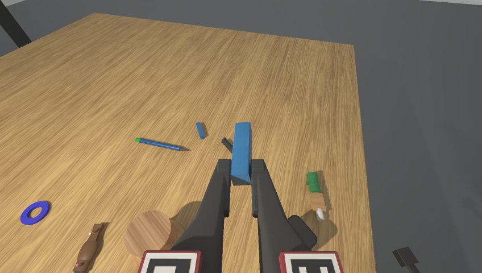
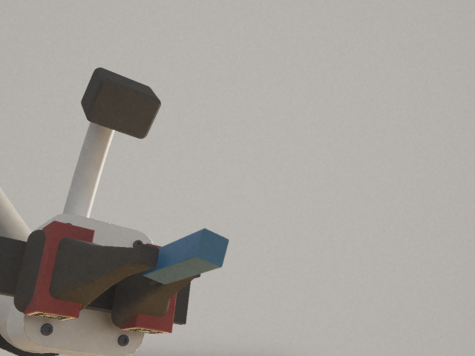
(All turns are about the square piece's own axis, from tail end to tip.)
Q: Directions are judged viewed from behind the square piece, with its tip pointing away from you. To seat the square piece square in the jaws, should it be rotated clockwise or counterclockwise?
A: clockwise
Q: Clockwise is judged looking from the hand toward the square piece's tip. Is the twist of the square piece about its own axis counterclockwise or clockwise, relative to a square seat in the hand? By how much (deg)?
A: counterclockwise, 10.5 degrees
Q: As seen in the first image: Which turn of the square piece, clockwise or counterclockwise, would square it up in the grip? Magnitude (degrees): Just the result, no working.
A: clockwise, 10.5 degrees
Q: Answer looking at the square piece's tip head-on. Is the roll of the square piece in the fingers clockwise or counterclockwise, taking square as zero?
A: clockwise
